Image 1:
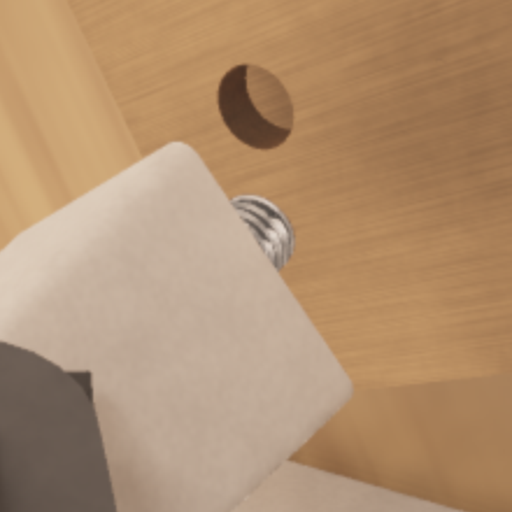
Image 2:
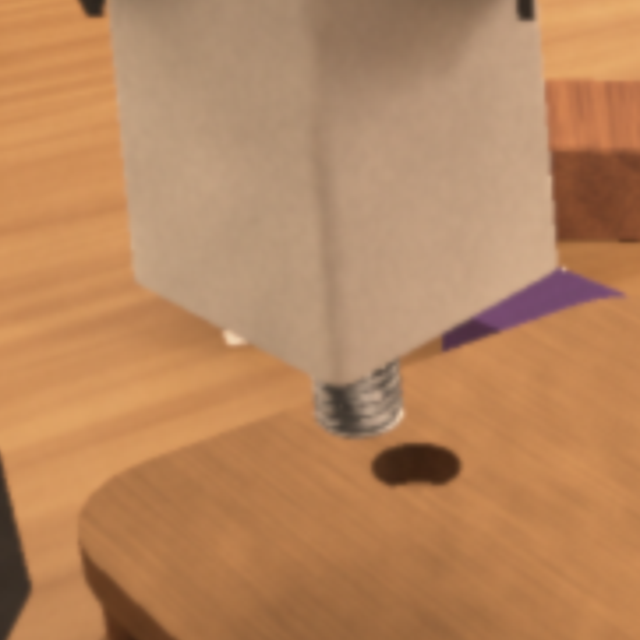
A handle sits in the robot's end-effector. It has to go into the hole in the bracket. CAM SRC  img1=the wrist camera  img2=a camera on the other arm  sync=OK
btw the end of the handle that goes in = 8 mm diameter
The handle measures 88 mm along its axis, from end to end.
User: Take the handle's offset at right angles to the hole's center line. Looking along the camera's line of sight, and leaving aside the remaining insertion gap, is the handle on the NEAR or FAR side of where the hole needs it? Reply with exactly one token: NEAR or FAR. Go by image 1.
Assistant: NEAR

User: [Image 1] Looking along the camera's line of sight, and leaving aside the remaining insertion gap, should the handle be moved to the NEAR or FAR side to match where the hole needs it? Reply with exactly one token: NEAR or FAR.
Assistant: FAR

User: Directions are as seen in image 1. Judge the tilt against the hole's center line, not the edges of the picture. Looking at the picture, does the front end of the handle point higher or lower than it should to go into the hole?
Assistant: higher

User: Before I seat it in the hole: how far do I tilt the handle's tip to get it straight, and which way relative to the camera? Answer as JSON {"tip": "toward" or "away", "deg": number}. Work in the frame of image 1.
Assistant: {"tip": "toward", "deg": 2}

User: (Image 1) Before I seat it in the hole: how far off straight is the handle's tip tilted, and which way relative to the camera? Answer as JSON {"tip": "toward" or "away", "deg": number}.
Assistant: {"tip": "away", "deg": 2}
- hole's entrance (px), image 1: [254, 107]
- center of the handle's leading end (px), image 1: [259, 229]
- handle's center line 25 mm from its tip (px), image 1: [103, 379]
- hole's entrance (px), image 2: [416, 465]
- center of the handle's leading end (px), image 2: [359, 416]
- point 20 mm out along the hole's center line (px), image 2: [410, 276]
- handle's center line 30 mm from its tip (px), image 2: [332, 93]
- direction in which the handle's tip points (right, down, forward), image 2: [0.00, 0.78, 0.63]
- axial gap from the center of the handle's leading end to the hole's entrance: 11 mm
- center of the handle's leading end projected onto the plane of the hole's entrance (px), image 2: [364, 514]
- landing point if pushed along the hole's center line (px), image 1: [323, 180]
